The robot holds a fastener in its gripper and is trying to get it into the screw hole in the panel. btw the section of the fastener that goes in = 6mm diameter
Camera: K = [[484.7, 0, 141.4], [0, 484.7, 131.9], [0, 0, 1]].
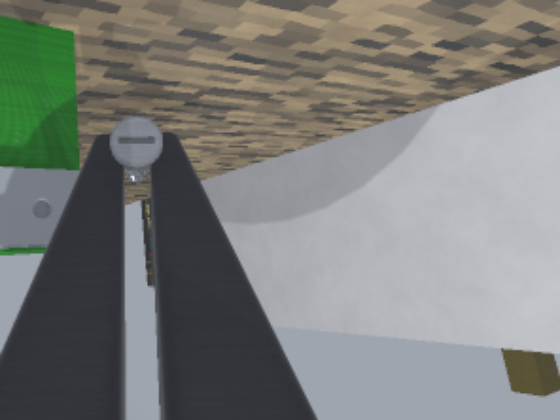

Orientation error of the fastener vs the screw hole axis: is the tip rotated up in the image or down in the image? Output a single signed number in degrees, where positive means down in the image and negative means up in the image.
+11.0
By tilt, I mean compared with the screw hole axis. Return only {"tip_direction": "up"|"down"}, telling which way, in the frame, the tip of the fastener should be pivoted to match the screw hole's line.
{"tip_direction": "up"}
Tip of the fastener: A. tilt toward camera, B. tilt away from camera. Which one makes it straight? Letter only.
A
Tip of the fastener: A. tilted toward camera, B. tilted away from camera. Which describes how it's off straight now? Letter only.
B
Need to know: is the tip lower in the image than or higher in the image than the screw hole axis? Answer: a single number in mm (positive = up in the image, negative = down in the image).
+0.7
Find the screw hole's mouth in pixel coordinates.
[42, 208]
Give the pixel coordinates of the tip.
[137, 172]
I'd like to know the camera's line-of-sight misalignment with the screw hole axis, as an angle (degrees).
23.4
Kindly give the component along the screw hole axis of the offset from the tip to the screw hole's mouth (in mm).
71.6
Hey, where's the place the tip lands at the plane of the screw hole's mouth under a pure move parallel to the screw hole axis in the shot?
[39, 207]
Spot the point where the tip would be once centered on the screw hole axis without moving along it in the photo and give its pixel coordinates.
[141, 173]
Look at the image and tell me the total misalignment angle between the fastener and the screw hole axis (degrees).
33.1
